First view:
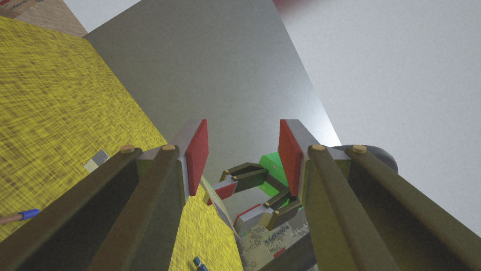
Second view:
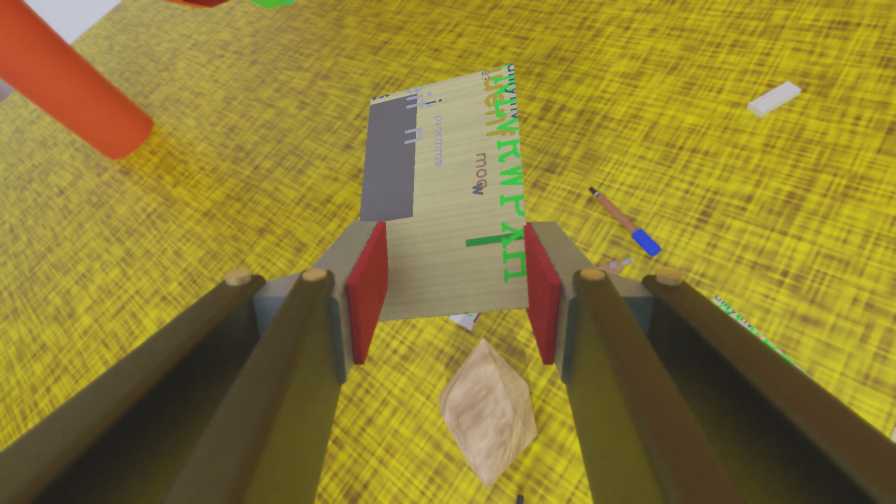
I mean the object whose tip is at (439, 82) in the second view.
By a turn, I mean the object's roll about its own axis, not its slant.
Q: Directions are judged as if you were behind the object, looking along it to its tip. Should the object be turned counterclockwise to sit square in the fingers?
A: no

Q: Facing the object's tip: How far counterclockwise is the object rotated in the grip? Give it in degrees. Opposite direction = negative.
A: -18

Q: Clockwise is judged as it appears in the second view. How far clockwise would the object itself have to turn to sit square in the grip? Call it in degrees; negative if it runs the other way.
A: 18

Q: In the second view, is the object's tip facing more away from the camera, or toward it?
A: away

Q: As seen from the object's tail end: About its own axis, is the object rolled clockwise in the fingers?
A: no
